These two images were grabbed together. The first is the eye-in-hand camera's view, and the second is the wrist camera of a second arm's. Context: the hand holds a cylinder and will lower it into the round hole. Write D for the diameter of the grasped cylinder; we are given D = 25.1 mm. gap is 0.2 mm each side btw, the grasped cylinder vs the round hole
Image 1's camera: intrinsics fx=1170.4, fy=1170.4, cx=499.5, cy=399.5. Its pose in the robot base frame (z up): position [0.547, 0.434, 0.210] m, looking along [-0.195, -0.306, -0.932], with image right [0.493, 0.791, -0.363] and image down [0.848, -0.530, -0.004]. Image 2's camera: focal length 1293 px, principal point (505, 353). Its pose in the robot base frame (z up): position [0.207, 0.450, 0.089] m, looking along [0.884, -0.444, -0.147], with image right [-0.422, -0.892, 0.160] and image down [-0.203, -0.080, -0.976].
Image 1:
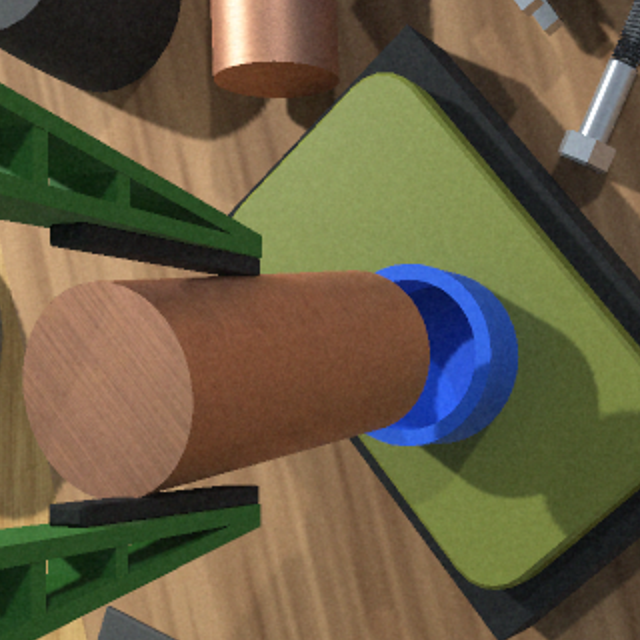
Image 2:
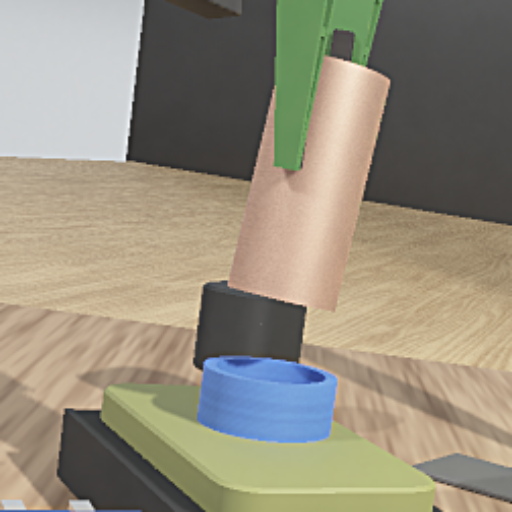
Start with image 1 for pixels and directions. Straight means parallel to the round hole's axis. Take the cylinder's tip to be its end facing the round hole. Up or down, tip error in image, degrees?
Up 8°
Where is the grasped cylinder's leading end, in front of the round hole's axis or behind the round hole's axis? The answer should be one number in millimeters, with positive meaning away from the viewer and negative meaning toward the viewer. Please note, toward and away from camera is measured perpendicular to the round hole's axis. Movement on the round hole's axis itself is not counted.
-0.1
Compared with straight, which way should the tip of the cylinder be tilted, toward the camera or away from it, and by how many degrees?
Away from the camera, 3°
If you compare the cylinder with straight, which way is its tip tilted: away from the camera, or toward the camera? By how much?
Toward the camera, 3 degrees
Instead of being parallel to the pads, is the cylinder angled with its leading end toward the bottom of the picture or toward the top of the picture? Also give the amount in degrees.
up, 7°
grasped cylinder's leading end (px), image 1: (358, 351)
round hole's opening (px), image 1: (406, 354)
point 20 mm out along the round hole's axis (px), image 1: (348, 349)
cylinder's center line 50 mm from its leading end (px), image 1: (132, 387)
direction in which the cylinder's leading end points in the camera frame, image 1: [0.42, -0.12, 0.90]
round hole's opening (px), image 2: (271, 370)
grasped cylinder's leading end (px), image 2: (281, 298)
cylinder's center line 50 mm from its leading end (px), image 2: (332, 86)
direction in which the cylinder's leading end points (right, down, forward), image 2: [-0.24, 0.97, 0.03]
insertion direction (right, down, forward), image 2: [-0.16, 0.98, 0.15]
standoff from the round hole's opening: 17.0 mm
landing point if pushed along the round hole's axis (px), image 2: (271, 370)
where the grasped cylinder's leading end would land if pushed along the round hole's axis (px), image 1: (406, 355)
